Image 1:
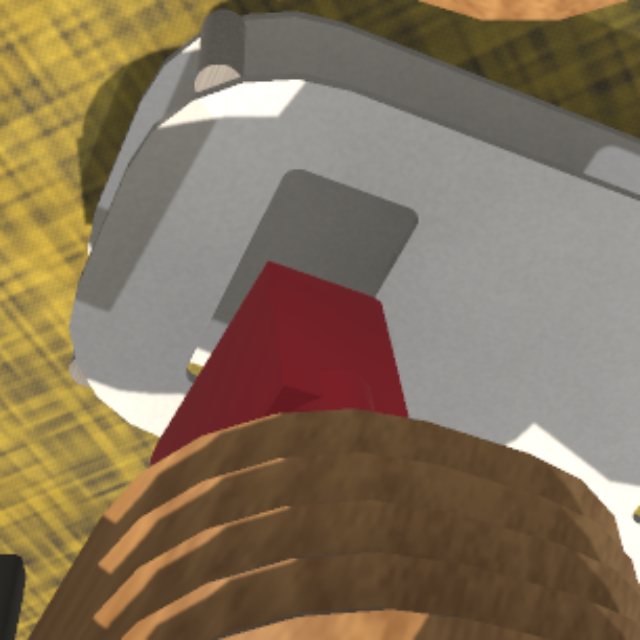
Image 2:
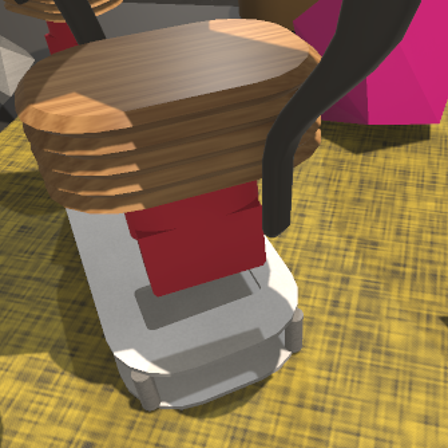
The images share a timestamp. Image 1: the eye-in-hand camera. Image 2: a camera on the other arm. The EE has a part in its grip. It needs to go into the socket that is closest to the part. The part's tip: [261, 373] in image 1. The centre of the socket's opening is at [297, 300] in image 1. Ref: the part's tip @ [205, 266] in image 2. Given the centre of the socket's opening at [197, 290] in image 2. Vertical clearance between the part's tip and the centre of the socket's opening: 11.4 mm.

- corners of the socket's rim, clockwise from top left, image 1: [288, 164], [424, 213], [304, 418], [180, 379]
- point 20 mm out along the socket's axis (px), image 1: [300, 425]
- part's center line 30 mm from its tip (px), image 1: [285, 622]
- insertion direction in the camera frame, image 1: [-0.01, -0.50, 0.86]
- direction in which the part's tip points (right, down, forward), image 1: [-0.09, -0.53, 0.84]
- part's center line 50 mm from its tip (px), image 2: [169, 73]
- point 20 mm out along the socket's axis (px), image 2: [187, 236]
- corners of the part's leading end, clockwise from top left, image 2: [147, 267], [248, 238], [264, 265], [157, 297]
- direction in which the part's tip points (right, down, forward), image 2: [0.07, 0.76, 0.65]
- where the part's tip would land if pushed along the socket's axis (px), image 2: [209, 295]
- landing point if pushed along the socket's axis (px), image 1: [262, 306]

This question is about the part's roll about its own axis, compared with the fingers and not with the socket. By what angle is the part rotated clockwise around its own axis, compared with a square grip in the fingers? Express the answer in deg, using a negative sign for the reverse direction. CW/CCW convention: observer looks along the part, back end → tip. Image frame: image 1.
+28

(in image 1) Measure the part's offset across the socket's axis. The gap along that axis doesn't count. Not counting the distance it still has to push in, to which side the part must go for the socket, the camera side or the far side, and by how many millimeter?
To the camera side, 0.9 mm.

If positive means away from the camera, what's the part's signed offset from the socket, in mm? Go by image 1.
+0.9 mm

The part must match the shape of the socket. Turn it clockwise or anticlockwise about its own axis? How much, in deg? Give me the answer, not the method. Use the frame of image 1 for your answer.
anticlockwise, 4 deg

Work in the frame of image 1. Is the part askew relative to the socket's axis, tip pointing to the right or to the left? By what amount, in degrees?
left, 5 deg

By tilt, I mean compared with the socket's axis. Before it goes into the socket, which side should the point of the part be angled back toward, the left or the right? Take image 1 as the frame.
It should be angled back toward the right.
